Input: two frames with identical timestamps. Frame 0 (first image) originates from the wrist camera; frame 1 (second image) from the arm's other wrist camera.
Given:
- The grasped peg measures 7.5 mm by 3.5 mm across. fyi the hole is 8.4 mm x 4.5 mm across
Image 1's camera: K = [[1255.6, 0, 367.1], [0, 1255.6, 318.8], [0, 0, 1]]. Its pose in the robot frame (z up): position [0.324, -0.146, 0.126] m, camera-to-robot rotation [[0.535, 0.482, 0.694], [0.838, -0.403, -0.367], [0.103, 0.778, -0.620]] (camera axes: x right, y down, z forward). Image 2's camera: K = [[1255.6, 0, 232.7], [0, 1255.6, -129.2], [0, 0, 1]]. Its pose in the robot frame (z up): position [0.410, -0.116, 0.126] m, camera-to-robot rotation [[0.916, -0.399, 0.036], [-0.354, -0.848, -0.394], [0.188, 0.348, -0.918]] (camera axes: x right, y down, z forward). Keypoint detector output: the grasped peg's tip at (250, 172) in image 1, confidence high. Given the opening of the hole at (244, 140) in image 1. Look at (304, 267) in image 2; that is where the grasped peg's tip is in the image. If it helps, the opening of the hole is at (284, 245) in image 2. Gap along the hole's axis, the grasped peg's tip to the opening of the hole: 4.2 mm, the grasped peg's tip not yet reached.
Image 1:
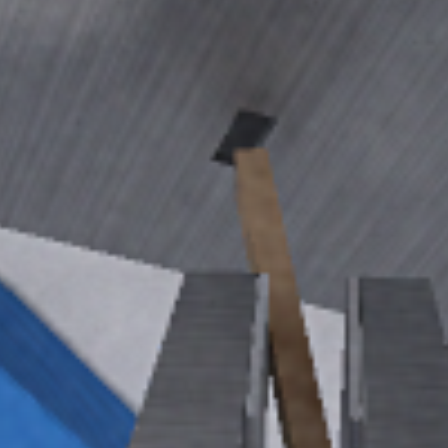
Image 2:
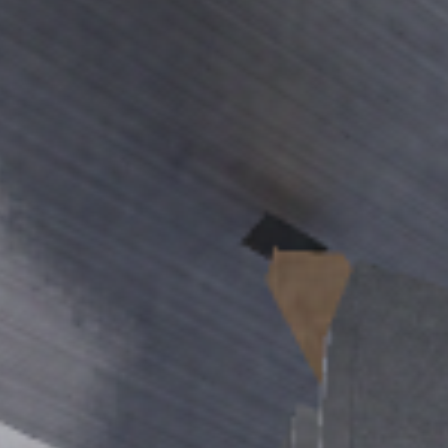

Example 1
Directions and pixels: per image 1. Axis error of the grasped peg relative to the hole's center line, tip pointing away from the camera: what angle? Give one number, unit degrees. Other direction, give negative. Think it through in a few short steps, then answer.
Tip at (250, 172)
30 mm back along its center line: (297, 401)
If it were straight, that would be at (264, 394)
The difference has a component of 11.3 px farther from the camera
At about 6.0 px/mm, that's 11.3 / 6.0 = 1.9 mm
Its rear end leans asin(1.9 / 30) = 4° that way, so its tip points closer to the camera
Final answer: -4
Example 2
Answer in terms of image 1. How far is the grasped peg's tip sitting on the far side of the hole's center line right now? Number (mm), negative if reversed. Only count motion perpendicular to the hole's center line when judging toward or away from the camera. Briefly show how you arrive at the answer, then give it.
Image 1: tip at (250, 172), hole at (244, 140)
Image 2: tip at (304, 267), hole at (284, 245)
Let g be the gap along the axis, d the offset away from image 1's camera, and s the offset to the right in image 1
s ≈ 0.5 mm
In image 1 it looks 3.5 mm out along the axis: 0.68 g + 0.73 d = 3.5
In image 2 it looks 1.1 mm across the axis (right is positive): 0.86 d + 0.51 s = 1.1
Solving: g = 4.1 mm, d = 1.0 mm
Final answer: +1.0
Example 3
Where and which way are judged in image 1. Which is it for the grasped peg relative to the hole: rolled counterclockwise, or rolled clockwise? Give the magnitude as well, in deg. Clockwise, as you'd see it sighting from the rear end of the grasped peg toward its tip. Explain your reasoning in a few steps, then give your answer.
Across its tip, its midline runs from (234, 174) to (266, 170)
Matched to the hole, that would run from (235, 169) to (265, 175)
So it's rolled about 24° counterclockwise
Final answer: counterclockwise, 24°
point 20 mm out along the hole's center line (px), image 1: (252, 275)
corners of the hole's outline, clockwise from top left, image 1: (240, 108), (278, 119), (247, 170), (210, 160)
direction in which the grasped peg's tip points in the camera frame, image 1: [-0.20, -0.81, 0.56]
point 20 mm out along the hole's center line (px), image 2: (335, 386)
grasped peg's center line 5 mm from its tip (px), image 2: (321, 296)
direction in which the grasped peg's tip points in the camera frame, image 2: [-0.27, -0.26, 0.93]
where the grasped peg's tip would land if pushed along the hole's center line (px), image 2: (294, 241)
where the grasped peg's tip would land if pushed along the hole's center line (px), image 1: (248, 146)
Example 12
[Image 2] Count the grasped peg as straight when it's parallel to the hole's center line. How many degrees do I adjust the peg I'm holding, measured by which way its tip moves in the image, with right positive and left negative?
6°
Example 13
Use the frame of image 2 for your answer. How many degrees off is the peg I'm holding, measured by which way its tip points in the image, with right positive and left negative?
-6°
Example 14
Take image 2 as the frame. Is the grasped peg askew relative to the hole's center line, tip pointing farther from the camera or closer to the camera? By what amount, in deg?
farther, 3°
